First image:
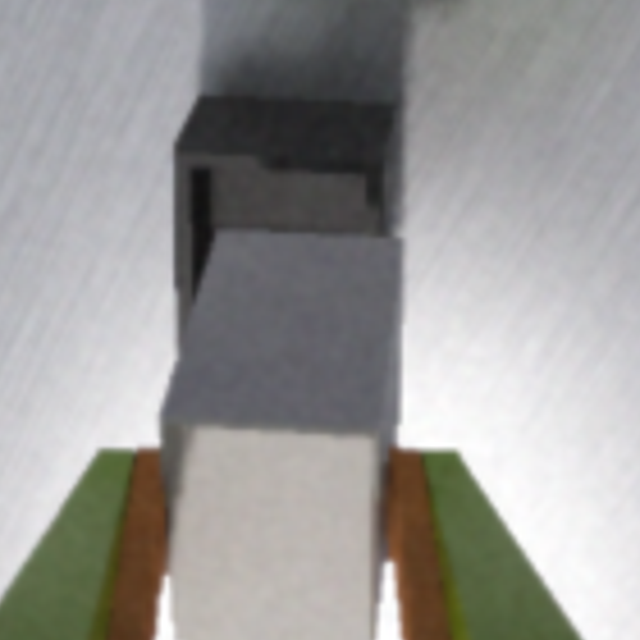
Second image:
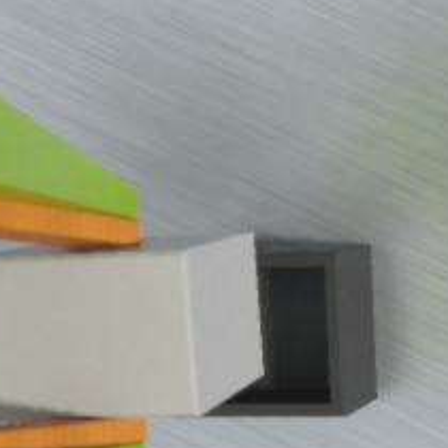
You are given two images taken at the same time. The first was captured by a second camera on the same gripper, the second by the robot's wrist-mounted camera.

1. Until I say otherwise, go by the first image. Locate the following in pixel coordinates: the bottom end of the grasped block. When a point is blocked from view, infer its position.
[312, 340]
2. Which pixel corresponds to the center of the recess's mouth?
[276, 279]
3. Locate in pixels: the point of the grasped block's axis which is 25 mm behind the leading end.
[274, 525]
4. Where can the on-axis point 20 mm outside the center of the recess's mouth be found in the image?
[248, 379]
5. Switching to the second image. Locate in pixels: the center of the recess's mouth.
[238, 336]
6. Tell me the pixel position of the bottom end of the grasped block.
[163, 307]
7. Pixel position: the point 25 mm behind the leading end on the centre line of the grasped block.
[87, 335]
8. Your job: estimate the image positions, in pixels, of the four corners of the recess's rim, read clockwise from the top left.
[145, 269], [324, 266], [331, 403], [154, 404]
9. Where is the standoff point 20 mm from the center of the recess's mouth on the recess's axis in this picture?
[175, 357]
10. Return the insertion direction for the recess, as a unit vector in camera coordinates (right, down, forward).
[0.17, -0.16, 0.97]
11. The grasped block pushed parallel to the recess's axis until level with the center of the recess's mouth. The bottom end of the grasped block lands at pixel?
[216, 293]
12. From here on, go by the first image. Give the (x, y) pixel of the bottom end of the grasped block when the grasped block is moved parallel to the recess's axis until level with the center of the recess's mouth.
[330, 259]
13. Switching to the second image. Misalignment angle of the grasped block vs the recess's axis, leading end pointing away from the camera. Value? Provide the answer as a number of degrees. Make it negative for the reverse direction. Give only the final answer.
5
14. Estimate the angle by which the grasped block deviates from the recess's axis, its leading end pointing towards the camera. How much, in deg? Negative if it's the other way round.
-5
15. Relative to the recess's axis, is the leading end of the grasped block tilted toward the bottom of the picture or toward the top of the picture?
up
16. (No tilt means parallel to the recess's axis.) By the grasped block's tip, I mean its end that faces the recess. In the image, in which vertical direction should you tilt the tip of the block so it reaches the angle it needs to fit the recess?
Down
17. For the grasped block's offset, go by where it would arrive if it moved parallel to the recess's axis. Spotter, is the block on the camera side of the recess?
No
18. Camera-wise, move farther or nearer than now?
Nearer
